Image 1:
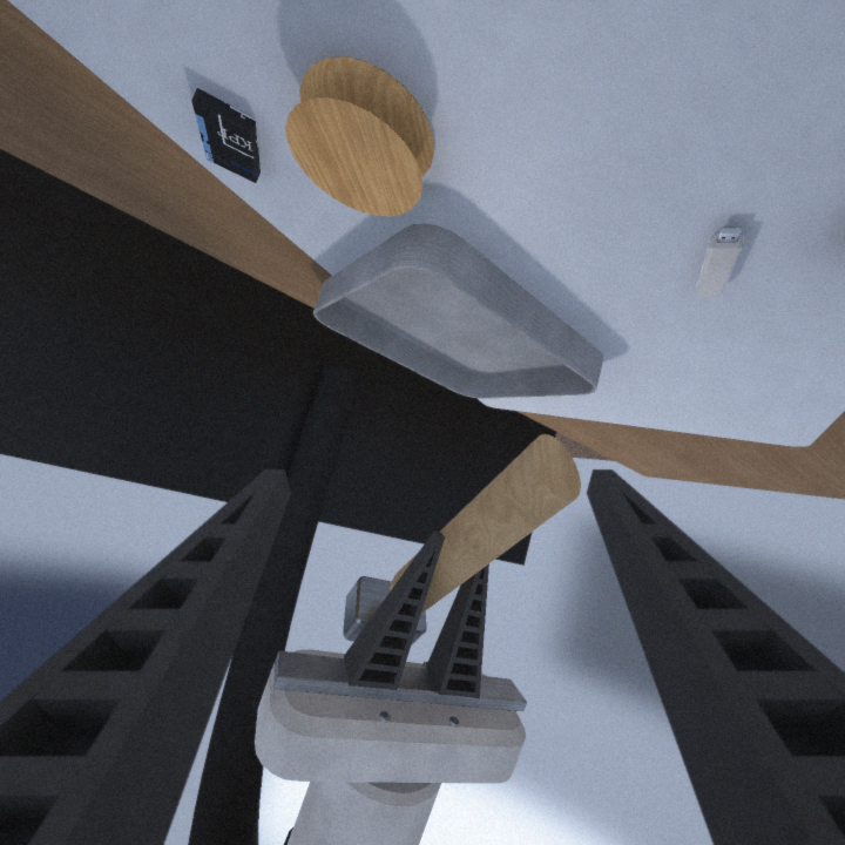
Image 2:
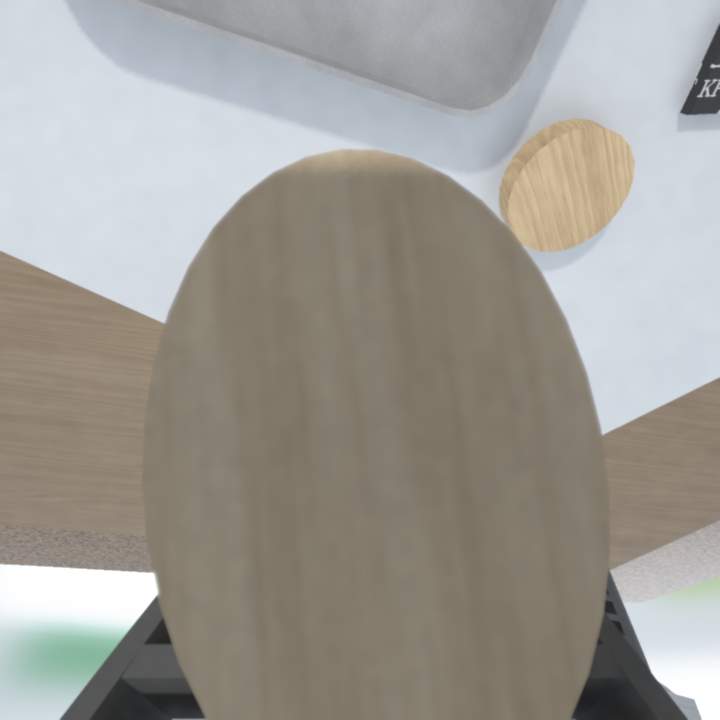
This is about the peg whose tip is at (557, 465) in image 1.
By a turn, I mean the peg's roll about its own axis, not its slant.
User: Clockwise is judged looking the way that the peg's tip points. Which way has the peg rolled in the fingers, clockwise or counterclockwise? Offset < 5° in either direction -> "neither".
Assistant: Counterclockwise
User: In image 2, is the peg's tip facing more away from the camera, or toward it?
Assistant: Away
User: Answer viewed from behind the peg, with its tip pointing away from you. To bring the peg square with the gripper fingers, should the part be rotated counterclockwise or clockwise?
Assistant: Clockwise
